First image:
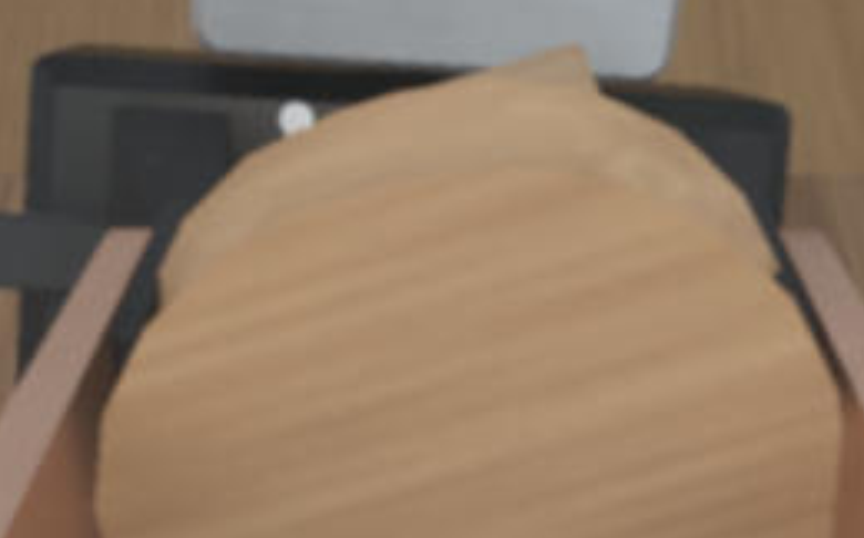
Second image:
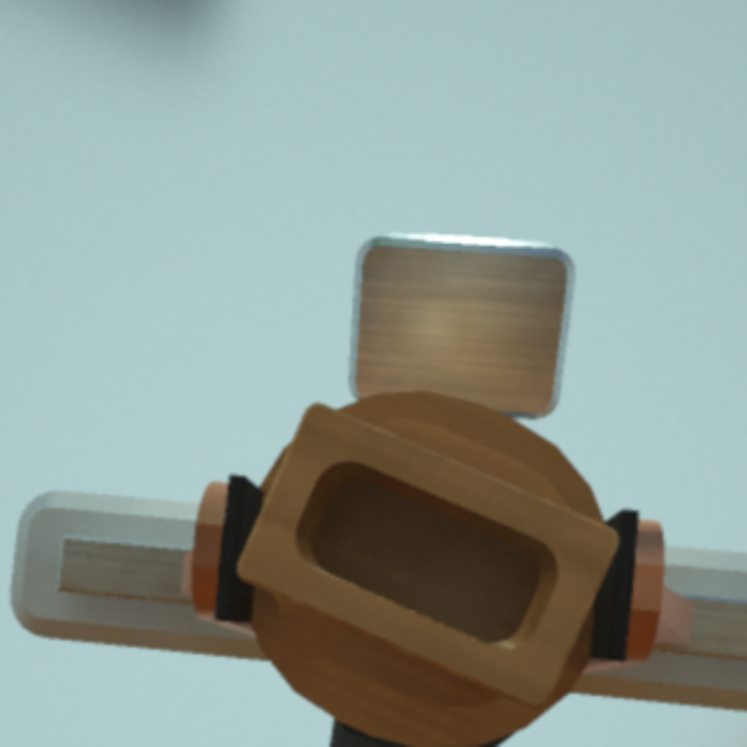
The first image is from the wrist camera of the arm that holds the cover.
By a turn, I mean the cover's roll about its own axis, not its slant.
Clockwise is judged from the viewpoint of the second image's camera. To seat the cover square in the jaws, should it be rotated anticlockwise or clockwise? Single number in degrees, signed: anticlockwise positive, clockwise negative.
18
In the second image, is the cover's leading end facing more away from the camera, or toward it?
Toward
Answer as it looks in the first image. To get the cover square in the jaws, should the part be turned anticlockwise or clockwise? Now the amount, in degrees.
Clockwise, 18 degrees
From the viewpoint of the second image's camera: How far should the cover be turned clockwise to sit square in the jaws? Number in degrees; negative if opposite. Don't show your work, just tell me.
-18
